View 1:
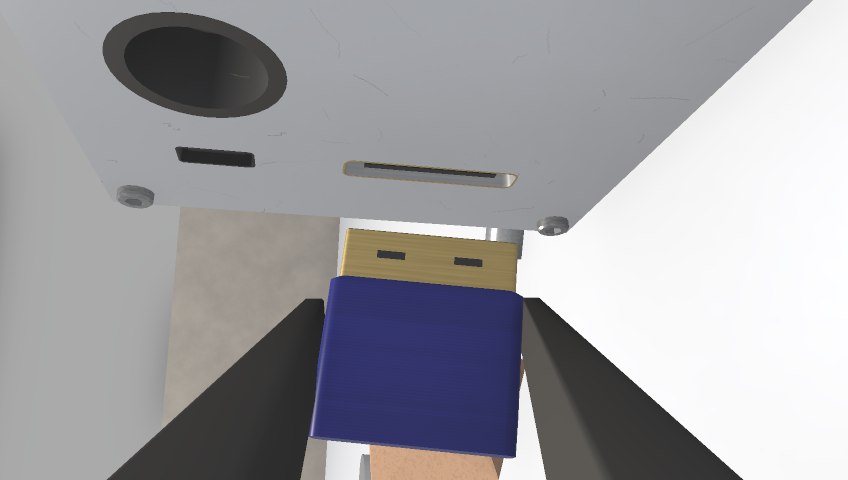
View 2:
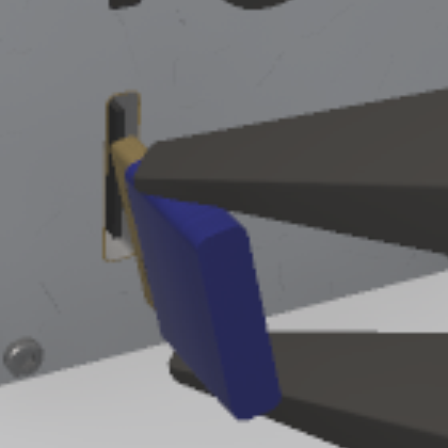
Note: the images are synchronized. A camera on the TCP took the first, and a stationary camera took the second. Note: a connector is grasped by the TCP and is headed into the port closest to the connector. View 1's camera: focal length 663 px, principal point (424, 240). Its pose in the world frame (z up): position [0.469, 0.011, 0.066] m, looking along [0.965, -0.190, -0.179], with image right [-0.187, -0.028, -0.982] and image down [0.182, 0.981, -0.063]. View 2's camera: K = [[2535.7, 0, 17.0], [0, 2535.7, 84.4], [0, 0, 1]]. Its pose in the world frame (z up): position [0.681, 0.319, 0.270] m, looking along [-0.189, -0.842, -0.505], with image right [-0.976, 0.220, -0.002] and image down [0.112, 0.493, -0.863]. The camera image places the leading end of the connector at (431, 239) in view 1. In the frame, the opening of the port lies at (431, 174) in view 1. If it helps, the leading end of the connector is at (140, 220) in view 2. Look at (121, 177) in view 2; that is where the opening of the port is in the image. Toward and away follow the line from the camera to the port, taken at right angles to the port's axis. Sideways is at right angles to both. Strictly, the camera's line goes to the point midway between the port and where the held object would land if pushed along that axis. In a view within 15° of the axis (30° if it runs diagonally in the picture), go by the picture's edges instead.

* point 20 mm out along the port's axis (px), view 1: (432, 276)
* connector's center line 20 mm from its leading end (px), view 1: (421, 346)
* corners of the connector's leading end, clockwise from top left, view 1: (345, 227), (518, 242), (515, 251), (348, 236)
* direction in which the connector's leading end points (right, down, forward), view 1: [0.10, -0.93, 0.35]
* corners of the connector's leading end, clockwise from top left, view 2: (108, 143), (135, 133), (171, 293), (146, 304)
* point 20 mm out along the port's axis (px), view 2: (174, 239)
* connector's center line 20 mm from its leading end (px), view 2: (192, 275)
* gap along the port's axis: 12.2 mm
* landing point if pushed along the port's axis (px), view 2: (109, 183)
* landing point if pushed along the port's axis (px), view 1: (431, 180)

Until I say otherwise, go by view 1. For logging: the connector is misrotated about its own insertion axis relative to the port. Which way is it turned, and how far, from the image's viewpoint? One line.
counterclockwise 11 degrees

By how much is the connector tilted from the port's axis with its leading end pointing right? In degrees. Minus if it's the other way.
6

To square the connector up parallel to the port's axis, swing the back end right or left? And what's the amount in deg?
6° right

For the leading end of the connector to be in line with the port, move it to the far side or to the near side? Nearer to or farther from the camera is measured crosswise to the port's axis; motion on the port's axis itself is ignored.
near side

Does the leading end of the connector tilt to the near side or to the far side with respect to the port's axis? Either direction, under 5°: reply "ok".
ok

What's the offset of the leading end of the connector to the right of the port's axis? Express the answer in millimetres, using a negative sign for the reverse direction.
0.0
